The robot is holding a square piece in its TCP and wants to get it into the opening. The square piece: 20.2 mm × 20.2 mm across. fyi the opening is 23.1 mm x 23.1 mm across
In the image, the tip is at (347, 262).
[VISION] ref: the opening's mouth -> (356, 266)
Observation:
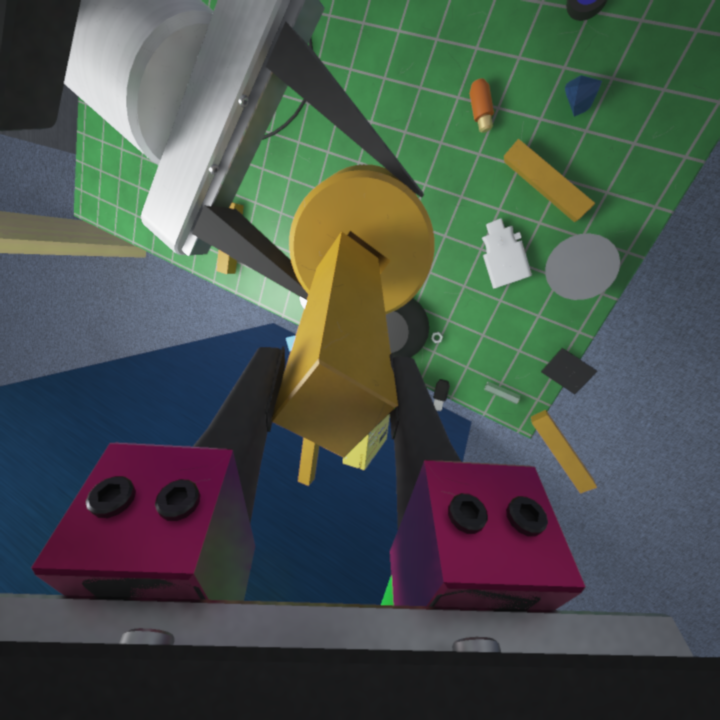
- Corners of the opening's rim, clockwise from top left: (350, 230), (390, 260), (361, 298), (322, 271)
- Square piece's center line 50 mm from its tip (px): (342, 308)
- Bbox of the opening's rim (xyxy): [322, 230, 390, 298]
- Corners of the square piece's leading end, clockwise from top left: (341, 232), (376, 258), (352, 290), (318, 267)
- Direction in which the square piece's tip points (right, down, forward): [0.00, -0.55, 0.84]
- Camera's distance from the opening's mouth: 17.4 cm
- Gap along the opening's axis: 0.34 cm
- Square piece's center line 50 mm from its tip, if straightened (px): (336, 304)
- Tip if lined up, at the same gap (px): (356, 268)
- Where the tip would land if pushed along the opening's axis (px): (347, 260)

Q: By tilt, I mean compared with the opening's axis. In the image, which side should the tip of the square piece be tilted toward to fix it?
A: Right

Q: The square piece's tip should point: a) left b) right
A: b

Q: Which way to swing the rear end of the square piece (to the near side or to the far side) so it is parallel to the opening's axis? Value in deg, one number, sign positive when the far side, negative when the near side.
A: -1

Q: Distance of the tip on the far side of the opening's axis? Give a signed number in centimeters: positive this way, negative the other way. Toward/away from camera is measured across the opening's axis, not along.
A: -0.15

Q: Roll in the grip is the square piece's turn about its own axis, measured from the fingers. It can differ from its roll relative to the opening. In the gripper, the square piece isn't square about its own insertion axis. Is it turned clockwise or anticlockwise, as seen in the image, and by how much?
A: clockwise, 31°

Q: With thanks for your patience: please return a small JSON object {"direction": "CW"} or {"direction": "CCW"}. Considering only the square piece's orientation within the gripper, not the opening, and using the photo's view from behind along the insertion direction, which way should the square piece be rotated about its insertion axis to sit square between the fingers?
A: {"direction": "CCW"}

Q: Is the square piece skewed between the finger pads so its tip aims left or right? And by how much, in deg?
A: Right, 1°
